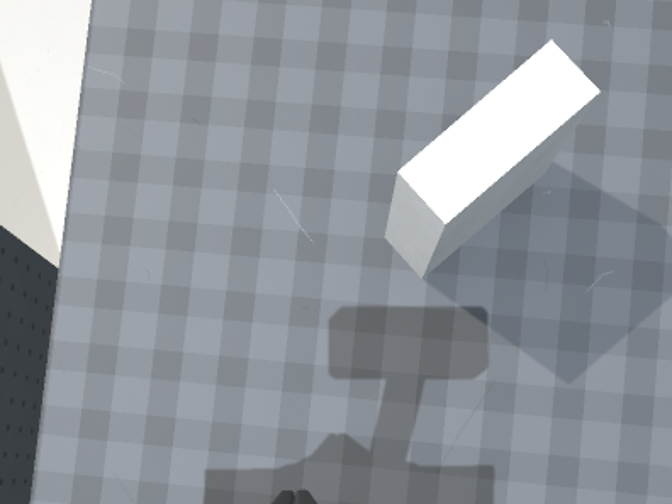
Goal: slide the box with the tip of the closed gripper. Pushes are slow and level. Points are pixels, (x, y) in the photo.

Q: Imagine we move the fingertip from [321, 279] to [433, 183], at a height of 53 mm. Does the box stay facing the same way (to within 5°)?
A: Yes
